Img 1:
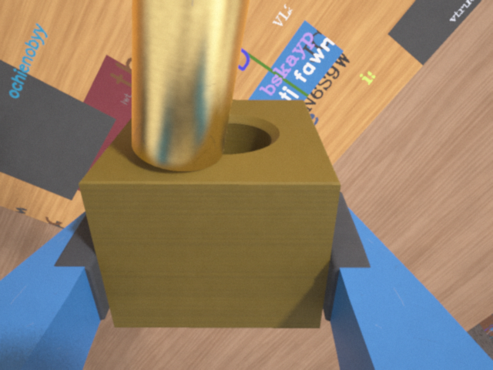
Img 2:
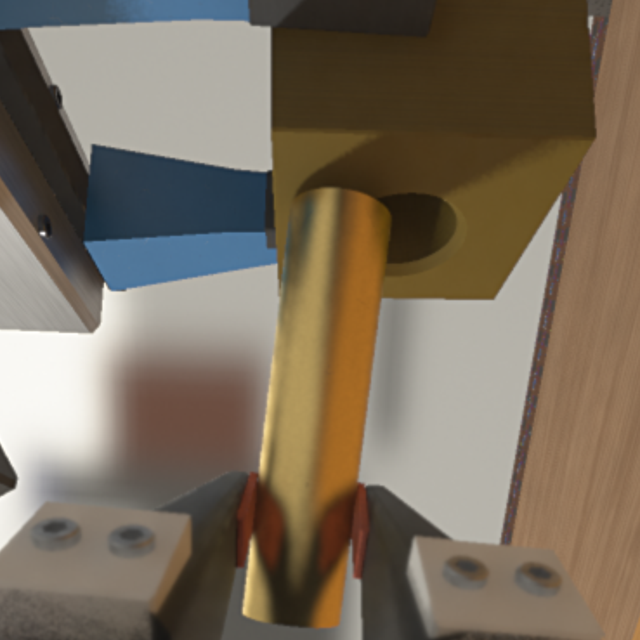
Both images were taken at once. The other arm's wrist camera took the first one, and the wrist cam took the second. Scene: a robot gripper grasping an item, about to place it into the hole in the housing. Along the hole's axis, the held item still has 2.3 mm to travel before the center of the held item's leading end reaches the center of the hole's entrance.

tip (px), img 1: (178, 144)
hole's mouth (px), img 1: (225, 131)
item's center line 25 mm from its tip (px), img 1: (189, 29)
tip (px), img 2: (340, 217)
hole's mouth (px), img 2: (400, 239)
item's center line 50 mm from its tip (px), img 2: (309, 469)
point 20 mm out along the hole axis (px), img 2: (402, 327)
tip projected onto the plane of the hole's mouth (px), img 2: (340, 206)
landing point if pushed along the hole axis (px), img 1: (179, 154)

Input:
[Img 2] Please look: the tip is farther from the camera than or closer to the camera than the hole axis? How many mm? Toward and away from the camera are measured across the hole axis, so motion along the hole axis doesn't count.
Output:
closer, 11.7 mm

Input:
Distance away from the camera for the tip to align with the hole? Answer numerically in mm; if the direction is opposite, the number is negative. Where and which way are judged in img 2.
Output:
11.7

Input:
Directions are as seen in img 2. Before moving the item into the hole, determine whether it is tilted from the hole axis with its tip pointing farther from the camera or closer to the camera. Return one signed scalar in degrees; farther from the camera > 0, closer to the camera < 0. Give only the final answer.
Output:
-9

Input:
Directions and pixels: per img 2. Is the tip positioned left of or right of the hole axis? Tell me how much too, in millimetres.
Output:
left, 12.2 mm

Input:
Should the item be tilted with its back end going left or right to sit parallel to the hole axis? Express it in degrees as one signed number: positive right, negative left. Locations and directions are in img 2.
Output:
9

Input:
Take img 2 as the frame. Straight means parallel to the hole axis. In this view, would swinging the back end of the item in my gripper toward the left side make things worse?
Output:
Yes
